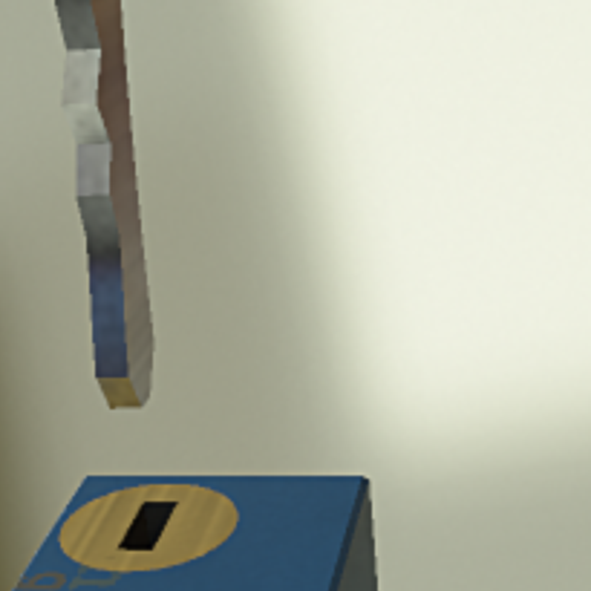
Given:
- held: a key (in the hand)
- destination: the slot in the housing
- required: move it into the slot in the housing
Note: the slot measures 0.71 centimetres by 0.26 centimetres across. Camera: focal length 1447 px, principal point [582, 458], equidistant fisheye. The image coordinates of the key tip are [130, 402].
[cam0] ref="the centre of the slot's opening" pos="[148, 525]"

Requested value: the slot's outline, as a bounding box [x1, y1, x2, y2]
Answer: [116, 501, 178, 550]
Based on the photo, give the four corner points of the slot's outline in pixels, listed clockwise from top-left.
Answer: [143, 501], [178, 502], [153, 550], [116, 550]
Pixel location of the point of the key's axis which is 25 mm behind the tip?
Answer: [89, 28]
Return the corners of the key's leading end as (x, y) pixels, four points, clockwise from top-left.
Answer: [118, 396], [150, 396], [142, 408], [110, 408]
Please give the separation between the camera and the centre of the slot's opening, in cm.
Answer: 10.2 cm
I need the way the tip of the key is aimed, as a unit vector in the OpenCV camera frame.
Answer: [0.00, 0.90, 0.44]
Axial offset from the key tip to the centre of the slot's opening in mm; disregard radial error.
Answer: 9.3 mm
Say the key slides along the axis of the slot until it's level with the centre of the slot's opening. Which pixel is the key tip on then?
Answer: [148, 525]
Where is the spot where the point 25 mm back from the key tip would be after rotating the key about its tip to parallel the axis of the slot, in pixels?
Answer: [89, 28]
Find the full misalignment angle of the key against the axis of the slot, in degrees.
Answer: 0°
